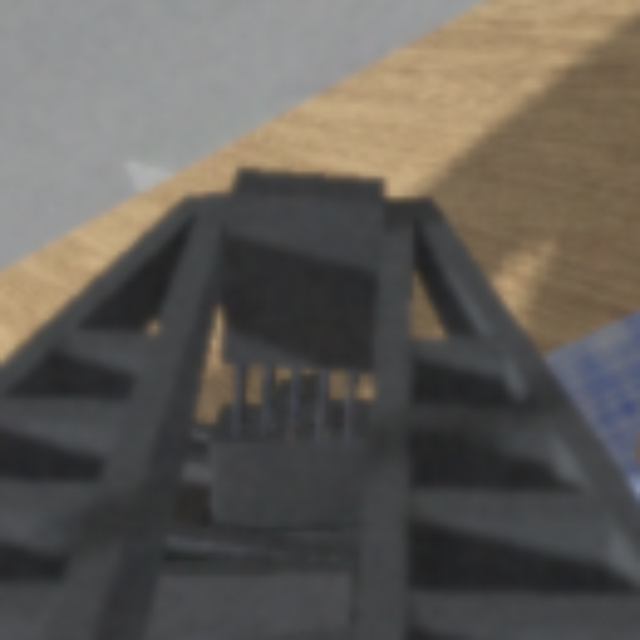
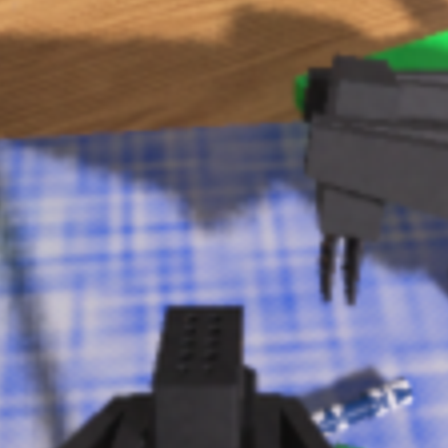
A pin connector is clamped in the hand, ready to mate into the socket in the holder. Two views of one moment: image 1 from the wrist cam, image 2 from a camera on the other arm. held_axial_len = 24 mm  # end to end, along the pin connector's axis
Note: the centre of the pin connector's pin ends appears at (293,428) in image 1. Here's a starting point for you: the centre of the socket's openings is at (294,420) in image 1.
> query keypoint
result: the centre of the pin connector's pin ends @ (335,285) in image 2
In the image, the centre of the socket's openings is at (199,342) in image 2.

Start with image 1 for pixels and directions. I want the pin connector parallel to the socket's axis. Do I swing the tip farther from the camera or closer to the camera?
Closer
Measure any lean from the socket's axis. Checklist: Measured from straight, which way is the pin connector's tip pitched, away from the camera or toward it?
The tip is pitched 8° away from the camera.
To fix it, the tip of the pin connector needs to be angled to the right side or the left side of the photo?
It needs to be angled to the right side.
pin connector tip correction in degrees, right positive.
7
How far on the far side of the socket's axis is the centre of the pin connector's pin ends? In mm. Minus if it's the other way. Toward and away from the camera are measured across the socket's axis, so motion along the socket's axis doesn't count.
-15
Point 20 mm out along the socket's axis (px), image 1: (281,226)
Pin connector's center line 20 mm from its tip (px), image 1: (306,225)
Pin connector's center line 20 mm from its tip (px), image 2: (361,104)
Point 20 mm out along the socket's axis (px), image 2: (194,170)
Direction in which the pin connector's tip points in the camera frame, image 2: [-0.12, 0.98, 0.18]
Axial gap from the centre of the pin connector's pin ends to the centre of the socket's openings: 6 mm
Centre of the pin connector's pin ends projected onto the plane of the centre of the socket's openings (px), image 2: (335,334)
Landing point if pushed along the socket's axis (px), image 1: (297,492)
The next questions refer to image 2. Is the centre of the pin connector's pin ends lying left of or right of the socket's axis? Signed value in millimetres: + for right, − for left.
+14
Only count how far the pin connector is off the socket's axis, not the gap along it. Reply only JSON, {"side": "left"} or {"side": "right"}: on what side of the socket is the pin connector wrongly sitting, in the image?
{"side": "right"}
